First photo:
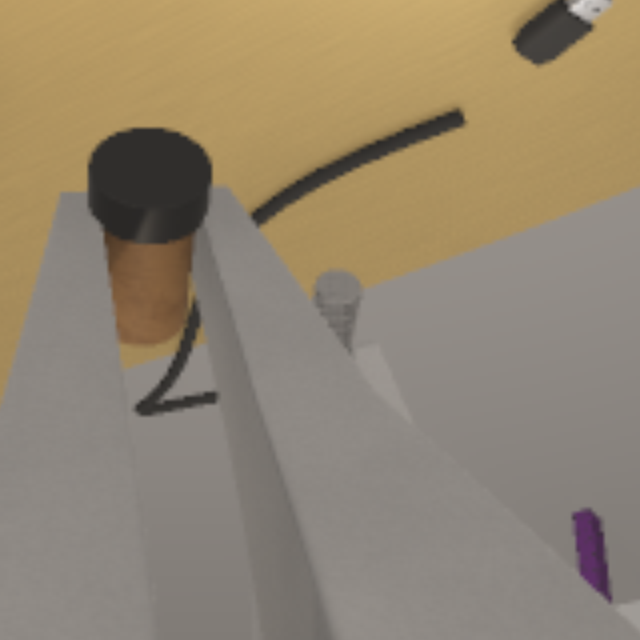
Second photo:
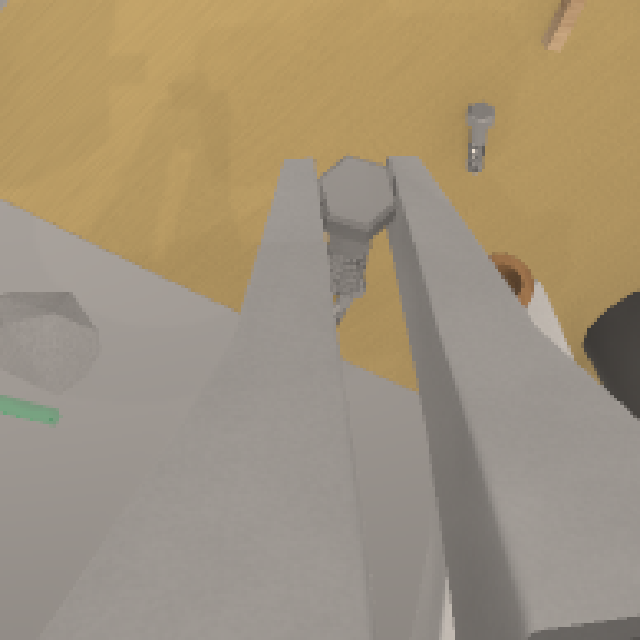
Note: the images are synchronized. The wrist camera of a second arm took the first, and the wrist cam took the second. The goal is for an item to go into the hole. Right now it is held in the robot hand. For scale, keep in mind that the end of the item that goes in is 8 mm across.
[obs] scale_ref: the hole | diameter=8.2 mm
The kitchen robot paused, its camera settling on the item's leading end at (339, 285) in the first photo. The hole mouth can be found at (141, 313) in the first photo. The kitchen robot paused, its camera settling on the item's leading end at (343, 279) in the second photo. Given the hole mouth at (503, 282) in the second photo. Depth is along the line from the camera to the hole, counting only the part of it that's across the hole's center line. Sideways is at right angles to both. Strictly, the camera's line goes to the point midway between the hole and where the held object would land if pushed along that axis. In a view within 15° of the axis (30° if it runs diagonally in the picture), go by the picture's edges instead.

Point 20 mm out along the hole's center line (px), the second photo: (530, 236)
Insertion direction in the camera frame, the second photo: [0.03, 0.54, 0.84]
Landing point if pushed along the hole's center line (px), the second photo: (342, 284)
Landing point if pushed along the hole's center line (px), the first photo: (341, 274)
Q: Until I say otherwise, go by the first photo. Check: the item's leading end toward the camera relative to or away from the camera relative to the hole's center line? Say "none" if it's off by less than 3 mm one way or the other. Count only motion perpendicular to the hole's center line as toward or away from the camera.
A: Away
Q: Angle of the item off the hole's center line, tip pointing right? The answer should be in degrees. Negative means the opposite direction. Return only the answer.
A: -3
